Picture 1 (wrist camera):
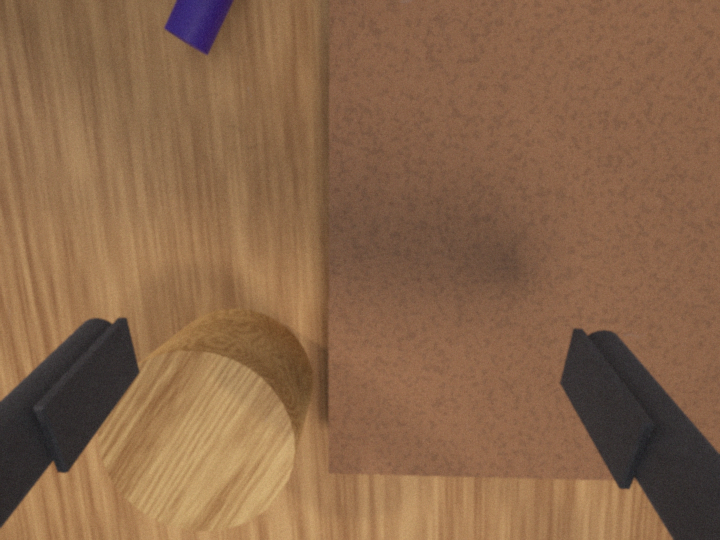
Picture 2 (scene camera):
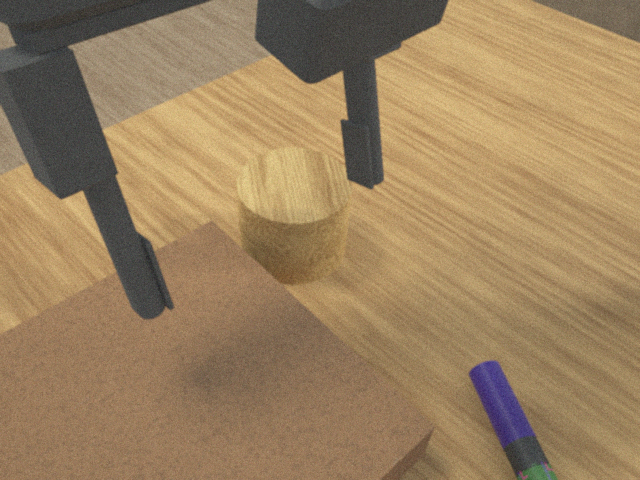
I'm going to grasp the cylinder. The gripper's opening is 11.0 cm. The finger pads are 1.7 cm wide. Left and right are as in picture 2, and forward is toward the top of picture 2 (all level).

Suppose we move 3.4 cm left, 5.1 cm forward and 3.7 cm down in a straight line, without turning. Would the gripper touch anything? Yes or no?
Yes
